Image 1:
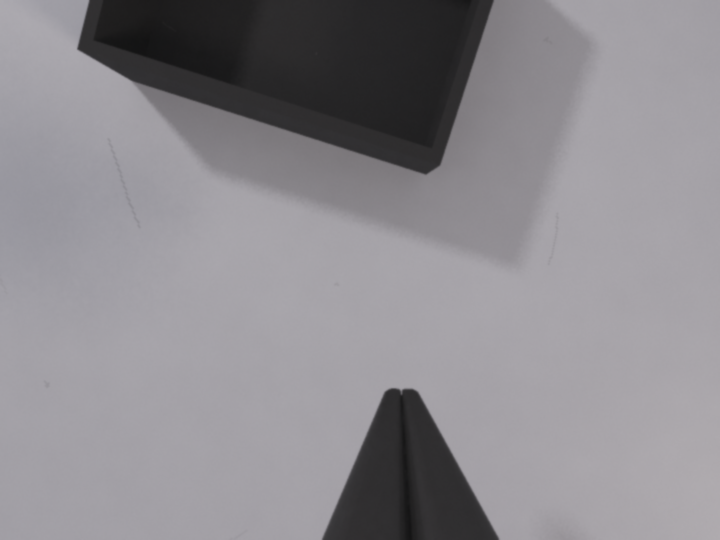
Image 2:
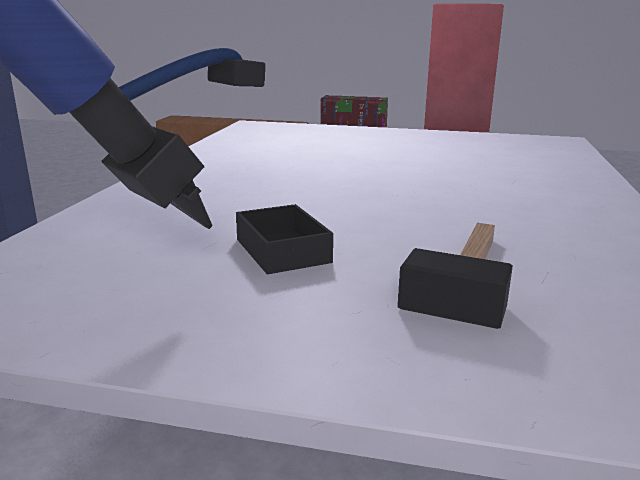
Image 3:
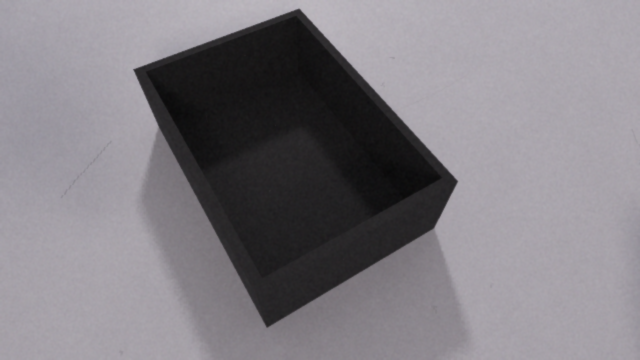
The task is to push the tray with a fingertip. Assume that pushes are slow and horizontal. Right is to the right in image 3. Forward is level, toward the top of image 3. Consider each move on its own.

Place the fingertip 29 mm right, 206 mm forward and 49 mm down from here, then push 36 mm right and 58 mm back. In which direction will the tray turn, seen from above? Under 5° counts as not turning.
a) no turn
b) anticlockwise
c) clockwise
c

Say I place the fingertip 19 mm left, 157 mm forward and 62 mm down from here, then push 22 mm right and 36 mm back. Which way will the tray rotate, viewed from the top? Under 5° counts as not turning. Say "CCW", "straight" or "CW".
CCW

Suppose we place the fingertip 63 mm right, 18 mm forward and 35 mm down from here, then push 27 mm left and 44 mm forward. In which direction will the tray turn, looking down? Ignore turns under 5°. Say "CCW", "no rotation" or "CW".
CW

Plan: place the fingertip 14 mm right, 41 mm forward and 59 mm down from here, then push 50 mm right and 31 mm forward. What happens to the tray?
It slides, and turns counterclockwise by about 20° (seen from above).

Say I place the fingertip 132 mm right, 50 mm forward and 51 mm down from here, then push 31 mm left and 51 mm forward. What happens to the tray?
It slides, and turns counterclockwise by about 10° (seen from above).

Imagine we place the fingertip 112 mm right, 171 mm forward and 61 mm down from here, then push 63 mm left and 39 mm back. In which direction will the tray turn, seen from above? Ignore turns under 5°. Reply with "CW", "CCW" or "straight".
CCW

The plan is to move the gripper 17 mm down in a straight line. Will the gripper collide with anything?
No.

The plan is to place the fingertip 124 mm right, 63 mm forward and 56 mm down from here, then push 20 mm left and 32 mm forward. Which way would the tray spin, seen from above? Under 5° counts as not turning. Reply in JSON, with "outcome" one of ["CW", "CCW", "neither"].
{"outcome": "CCW"}

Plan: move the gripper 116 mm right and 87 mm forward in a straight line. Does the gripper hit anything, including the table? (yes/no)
no
